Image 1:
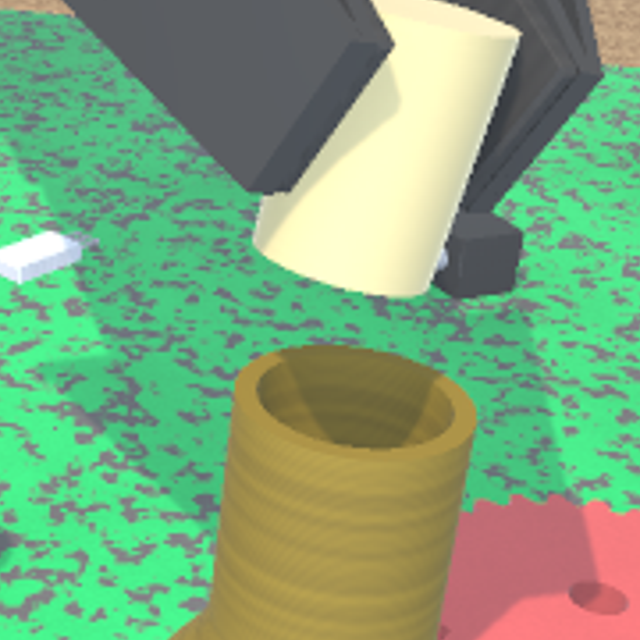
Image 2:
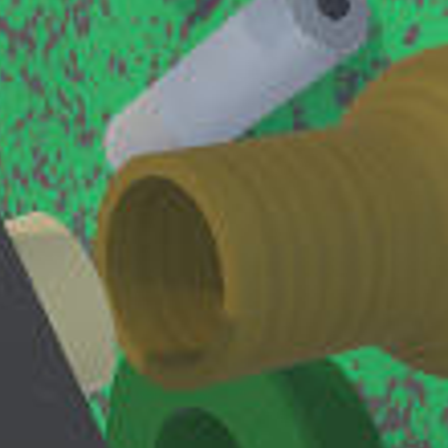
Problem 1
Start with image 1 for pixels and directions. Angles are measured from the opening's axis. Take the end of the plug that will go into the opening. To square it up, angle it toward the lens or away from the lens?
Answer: Away from the lens

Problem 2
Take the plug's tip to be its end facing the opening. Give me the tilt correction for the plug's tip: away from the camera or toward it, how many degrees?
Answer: Away from the camera, 8°

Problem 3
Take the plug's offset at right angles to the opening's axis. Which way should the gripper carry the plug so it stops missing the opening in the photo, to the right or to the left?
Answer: It should carry it to the right.

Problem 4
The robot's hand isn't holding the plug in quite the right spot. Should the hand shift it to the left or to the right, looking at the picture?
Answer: It should shift it to the right.

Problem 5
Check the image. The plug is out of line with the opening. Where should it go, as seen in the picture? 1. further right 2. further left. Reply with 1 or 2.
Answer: 1

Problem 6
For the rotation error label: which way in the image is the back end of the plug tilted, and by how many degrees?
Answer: Right, 8°

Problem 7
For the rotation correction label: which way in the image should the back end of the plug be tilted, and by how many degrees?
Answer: Left, 8°

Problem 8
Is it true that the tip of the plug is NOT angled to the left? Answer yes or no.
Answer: no

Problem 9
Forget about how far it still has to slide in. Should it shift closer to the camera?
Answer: Yes

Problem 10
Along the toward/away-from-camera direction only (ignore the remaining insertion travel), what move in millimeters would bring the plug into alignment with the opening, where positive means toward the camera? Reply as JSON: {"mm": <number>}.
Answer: {"mm": 2}
